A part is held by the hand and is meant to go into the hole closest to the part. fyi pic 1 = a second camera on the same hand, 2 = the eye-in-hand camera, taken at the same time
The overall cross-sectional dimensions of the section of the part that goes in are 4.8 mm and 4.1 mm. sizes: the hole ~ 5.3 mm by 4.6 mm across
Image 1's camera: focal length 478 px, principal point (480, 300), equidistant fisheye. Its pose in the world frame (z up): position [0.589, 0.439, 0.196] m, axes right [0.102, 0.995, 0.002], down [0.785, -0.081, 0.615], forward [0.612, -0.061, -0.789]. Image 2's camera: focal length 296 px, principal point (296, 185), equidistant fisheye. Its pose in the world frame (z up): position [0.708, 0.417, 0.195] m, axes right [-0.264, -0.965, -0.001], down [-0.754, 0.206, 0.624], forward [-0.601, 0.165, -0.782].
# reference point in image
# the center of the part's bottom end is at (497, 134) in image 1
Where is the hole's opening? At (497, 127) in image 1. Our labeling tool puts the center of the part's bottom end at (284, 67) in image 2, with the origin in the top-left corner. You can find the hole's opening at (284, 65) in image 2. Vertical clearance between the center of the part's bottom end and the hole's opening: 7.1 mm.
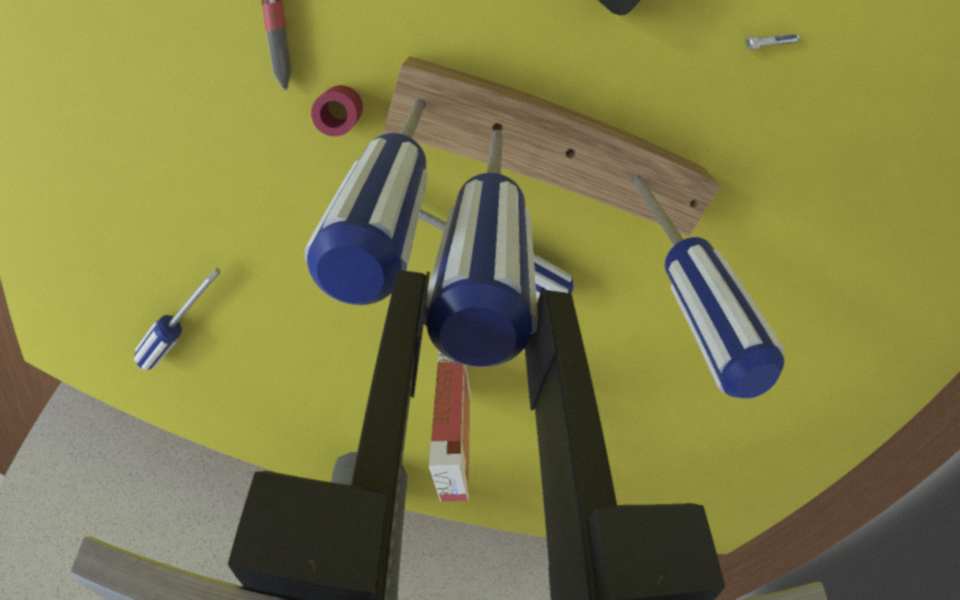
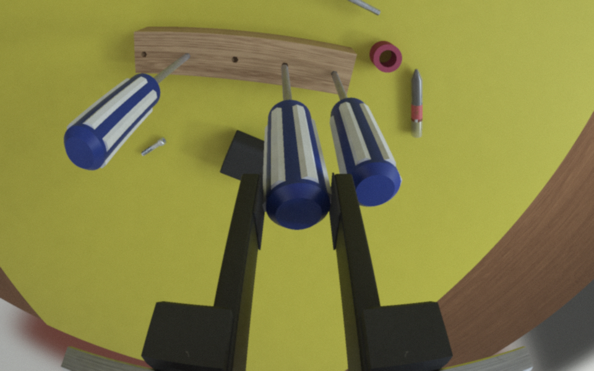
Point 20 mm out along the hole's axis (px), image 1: (499, 142)
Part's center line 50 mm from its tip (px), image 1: (493, 172)
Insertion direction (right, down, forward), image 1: [0.00, -0.61, 0.79]
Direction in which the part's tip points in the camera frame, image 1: [0.06, -0.57, 0.82]
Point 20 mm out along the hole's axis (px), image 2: (283, 73)
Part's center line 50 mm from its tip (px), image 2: (287, 95)
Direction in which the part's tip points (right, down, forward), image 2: [-0.07, -0.65, 0.75]
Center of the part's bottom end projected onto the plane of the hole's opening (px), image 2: (284, 64)
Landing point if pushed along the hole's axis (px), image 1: (496, 129)
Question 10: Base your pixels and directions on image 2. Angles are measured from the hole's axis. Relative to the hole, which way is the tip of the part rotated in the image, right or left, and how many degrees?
Left, 4 degrees
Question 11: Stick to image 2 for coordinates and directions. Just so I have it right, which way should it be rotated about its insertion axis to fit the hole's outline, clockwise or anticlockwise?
Clockwise
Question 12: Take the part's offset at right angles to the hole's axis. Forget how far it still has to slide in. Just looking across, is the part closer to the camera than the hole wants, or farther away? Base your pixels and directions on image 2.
closer
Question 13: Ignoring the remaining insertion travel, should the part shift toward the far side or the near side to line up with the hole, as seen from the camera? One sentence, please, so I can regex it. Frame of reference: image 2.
It should shift toward the far side.
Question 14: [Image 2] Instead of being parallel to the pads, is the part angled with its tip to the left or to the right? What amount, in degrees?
Left, 4 degrees
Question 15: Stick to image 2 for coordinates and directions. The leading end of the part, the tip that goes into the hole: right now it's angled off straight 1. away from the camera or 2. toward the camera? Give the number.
2
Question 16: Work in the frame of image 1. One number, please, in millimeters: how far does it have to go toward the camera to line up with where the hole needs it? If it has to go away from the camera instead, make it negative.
+0.8 mm
